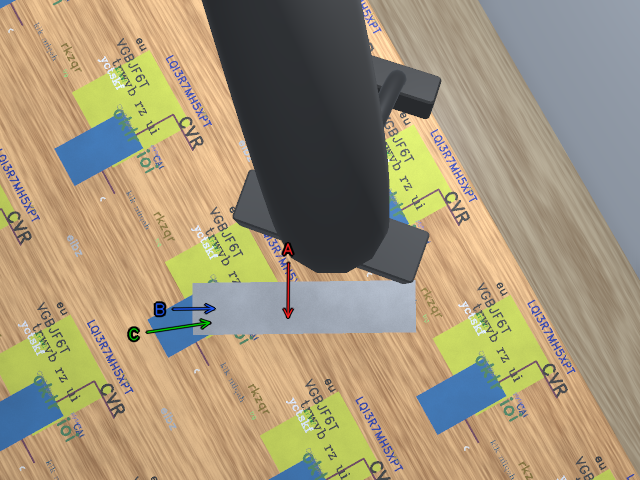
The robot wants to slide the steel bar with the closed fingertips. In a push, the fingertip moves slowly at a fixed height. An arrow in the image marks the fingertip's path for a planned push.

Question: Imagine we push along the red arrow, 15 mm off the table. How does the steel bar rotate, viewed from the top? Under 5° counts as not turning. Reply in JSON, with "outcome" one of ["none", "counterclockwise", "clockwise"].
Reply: {"outcome": "counterclockwise"}
